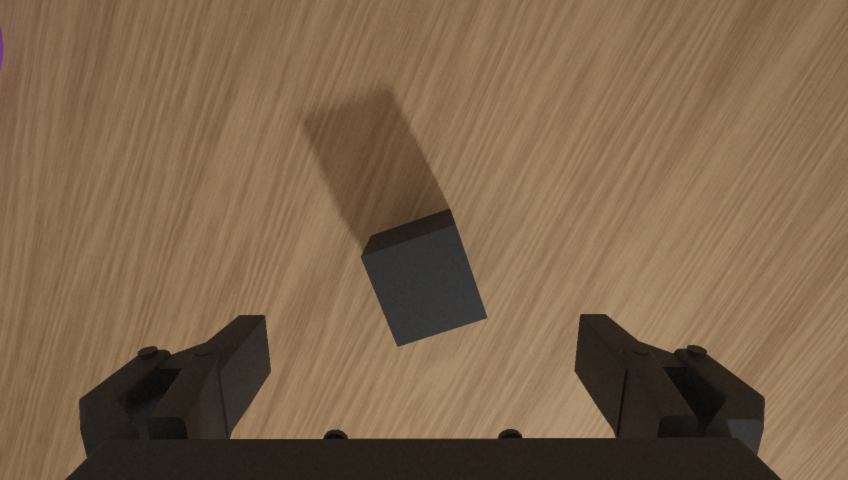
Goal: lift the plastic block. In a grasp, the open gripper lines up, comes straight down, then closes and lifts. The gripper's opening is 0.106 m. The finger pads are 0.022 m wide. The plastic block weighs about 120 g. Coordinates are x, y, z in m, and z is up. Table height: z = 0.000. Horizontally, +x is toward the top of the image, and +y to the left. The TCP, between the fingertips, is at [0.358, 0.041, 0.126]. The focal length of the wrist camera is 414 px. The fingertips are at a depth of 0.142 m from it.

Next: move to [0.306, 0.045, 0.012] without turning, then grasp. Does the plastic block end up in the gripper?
No.

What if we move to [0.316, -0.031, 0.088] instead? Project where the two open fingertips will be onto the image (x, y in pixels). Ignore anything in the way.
[464, 385] and [694, 384]

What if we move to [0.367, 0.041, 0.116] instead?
[276, 308] and [569, 307]

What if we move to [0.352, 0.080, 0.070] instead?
[230, 297] and [452, 297]

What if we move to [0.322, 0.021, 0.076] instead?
[354, 359] and [573, 358]
